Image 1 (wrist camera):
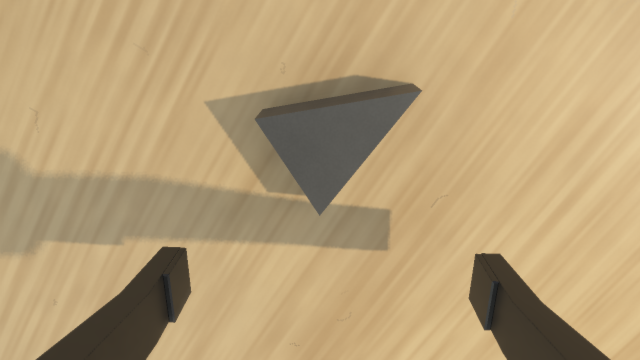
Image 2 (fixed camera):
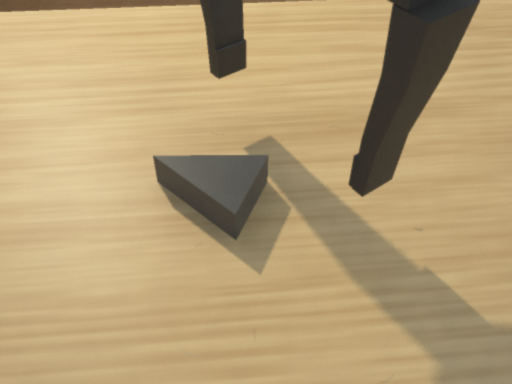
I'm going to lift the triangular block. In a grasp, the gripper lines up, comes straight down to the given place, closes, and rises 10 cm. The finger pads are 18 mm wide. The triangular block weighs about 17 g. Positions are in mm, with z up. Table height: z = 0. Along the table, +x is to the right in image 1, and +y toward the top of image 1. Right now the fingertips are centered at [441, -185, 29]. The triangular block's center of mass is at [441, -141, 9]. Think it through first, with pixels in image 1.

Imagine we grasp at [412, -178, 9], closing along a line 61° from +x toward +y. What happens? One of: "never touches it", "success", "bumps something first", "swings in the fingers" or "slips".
Open fingertips: [203, 318] and [316, 121]
Their height above the table: 9 mm
Way in: a finger hits the triangular block at [293, 112].
Answer: bumps something first
